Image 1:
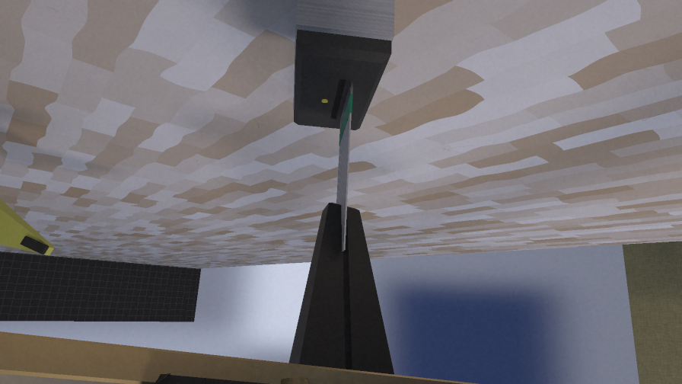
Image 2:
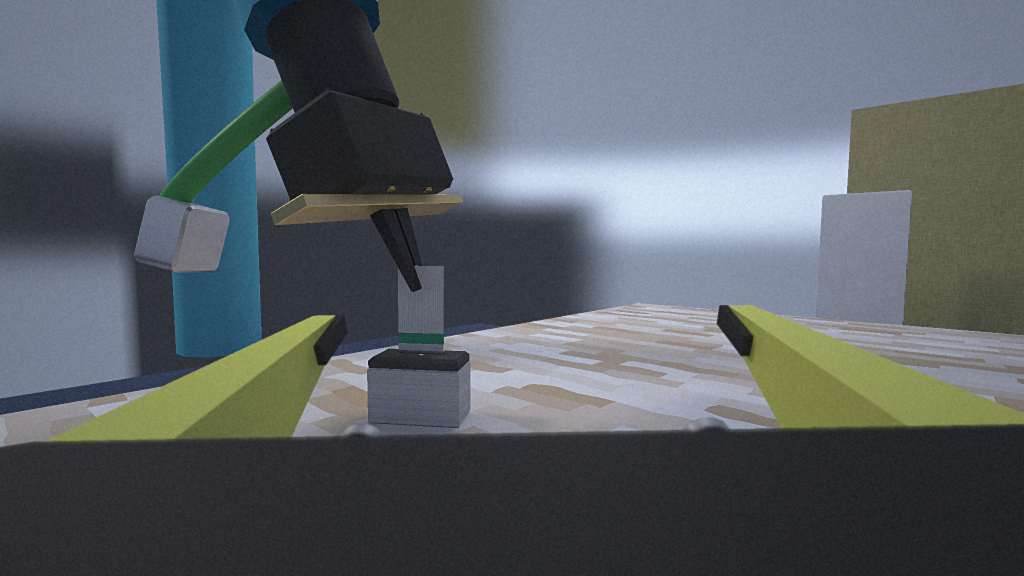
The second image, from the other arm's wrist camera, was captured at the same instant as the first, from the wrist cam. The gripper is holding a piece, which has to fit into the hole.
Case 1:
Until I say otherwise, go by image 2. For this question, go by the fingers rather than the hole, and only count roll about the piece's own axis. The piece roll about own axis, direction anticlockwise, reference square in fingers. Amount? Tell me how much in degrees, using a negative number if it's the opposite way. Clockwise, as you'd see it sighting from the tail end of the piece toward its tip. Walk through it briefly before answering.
Across its tip, its midline runs from (399, 349) to (442, 351)
Square in the fingers, that would run from (402, 348) to (440, 352)
So it's rolled about 16° anticlockwise
Answer: 16
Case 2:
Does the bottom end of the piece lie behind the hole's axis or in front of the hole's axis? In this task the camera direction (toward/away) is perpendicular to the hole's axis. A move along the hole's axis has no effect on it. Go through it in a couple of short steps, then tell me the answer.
Image 2: tip at (421, 350), hole at (423, 353)
Image 1: tip at (346, 101), hole at (337, 101)
Let g be the gap along the axis, d the offset away from image 2's camera, and s the offset to the right in image 2
s ≈ -1.4 mm
In image 2 it looks 1.6 mm out along the axis: 0.98 g + 0.21 d = 1.6
In image 1 it looks 2.8 mm across the axis (right is positive): 0.97 d + 0.24 s = 2.8
Solving: g = 0.9 mm, d = 3.2 mm
Answer: Behind
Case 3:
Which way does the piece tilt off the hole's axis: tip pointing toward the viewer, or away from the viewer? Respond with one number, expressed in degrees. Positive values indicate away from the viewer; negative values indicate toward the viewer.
0
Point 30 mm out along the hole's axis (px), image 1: (332, 191)
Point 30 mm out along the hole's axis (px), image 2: (423, 300)
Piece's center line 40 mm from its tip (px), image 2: (420, 280)
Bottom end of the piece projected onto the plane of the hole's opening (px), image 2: (421, 352)
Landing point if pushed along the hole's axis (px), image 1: (346, 99)
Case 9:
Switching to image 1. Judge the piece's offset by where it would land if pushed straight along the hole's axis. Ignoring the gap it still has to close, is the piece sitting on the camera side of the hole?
Yes
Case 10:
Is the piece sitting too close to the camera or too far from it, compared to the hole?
Too close
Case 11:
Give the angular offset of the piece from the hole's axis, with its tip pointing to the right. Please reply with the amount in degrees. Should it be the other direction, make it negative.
0
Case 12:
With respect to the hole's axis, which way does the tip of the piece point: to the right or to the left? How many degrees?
0 degrees
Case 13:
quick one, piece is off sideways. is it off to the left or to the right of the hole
to the right
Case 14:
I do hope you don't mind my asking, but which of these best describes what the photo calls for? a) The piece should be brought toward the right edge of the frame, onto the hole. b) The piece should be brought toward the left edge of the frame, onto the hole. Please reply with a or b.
b
